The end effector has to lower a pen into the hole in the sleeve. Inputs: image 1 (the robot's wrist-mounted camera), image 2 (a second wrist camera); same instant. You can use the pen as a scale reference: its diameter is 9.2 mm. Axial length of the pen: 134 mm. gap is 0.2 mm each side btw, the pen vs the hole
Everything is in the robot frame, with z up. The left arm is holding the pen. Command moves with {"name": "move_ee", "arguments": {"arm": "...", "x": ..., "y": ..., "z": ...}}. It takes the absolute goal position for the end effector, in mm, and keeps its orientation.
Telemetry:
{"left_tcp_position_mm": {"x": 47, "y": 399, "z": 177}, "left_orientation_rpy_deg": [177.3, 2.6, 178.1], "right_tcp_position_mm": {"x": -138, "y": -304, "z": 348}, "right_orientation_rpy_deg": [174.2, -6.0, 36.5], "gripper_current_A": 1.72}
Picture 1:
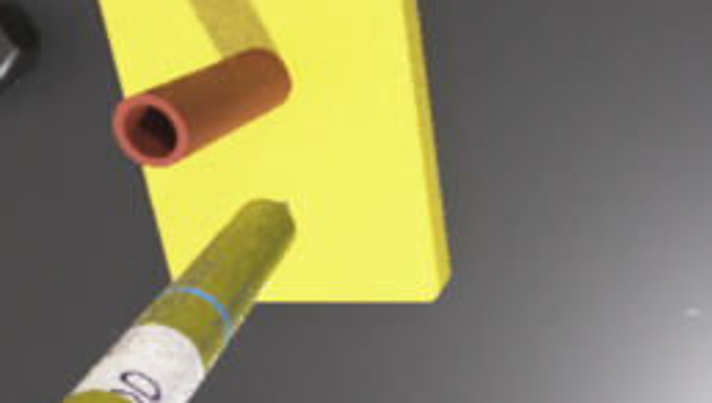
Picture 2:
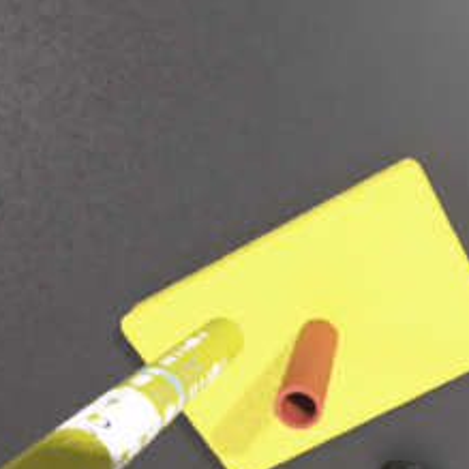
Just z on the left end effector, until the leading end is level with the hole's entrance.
{"name": "move_ee", "arguments": {"arm": "left", "x": 47, "y": 399, "z": 157}}
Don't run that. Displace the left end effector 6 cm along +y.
{"name": "move_ee", "arguments": {"arm": "left", "x": 47, "y": 459, "z": 177}}
